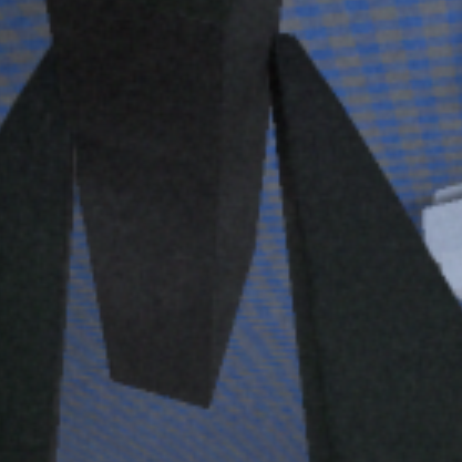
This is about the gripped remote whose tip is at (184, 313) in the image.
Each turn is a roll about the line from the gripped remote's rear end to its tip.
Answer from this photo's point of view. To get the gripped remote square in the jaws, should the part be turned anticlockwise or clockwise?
anticlockwise
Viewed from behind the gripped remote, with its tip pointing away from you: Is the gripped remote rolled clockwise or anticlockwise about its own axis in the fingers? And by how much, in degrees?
16° clockwise
